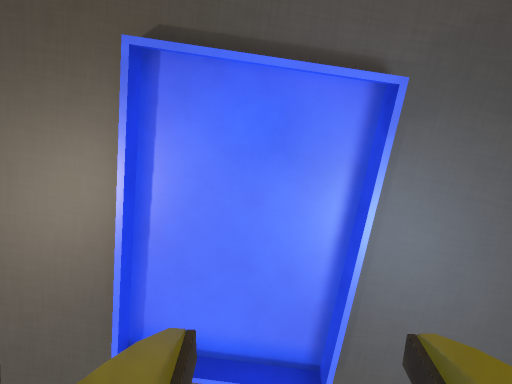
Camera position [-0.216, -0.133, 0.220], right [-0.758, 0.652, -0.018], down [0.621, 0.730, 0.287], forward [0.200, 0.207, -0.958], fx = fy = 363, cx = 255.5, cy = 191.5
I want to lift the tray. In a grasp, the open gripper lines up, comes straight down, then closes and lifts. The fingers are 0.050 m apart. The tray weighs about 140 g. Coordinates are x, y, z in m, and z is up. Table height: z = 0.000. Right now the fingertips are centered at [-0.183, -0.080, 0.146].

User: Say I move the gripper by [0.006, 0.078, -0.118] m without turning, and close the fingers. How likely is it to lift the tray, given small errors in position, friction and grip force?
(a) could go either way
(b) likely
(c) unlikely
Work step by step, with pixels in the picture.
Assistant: Open fingertips: [312, 297] and [395, 299]
Their height above the table: 0.029 m
Way in: clear.
Between the pads: nothing. They close 0.005 m short of it.
Answer: c

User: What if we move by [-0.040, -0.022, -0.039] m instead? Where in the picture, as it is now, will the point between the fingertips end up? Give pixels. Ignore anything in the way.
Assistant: [343, 145]

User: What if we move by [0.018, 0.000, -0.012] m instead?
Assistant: [246, 350]

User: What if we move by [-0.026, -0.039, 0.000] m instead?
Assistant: [279, 154]

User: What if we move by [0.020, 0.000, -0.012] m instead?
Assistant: [241, 353]

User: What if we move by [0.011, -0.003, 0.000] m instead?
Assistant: [257, 360]

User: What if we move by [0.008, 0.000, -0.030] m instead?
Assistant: [272, 295]
